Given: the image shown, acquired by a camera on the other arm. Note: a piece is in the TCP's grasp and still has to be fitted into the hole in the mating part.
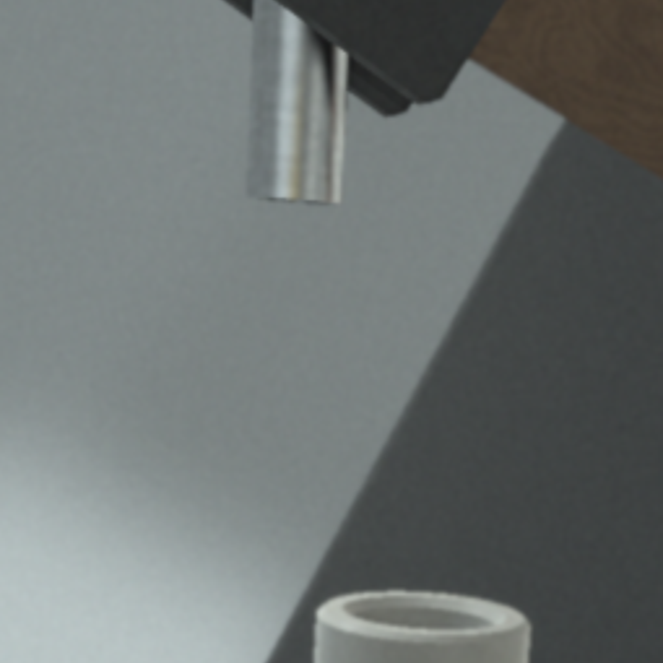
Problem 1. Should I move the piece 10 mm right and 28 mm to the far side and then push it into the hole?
No. That move goes the wrong way. Shift the piece 10 mm right and 28 mm to the near side. Then push it straight in.
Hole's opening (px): (424,612)
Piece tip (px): (293,200)
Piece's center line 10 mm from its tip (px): (300,64)
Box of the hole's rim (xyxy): [352, 597, 496, 628]
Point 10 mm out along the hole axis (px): (434,448)
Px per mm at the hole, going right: 16.4

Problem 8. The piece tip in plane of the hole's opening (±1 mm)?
No
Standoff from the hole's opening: 25 mm
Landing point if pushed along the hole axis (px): (276,530)
